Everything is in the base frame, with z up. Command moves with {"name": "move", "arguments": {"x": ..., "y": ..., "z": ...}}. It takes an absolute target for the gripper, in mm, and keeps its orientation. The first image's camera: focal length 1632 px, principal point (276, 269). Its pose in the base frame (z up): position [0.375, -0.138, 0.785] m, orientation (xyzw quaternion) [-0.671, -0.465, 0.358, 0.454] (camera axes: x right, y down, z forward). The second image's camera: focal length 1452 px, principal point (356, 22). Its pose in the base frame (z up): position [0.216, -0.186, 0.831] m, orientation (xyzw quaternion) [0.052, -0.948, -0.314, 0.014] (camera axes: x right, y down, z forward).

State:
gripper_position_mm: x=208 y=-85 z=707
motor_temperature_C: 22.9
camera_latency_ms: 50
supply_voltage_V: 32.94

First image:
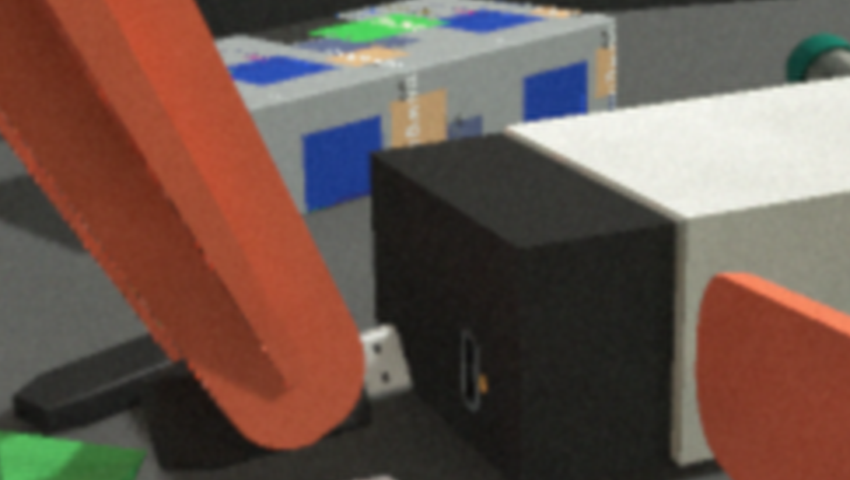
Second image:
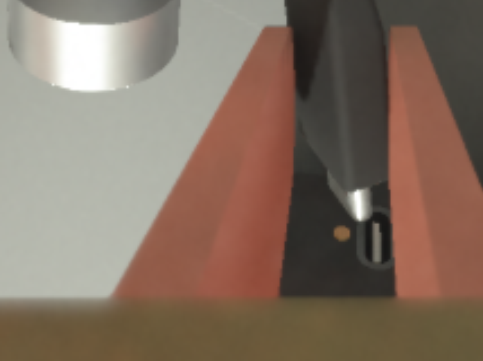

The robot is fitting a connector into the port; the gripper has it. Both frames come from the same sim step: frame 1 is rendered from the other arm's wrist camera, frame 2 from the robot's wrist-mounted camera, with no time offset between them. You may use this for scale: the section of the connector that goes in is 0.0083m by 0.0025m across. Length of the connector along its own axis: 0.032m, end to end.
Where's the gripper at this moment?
x=208 y=-85 z=707
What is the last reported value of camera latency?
50 ms
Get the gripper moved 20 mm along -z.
{"name": "move", "arguments": {"x": 208, "y": -85, "z": 687}}
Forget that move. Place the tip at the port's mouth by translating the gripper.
{"name": "move", "arguments": {"x": 204, "y": -74, "z": 702}}
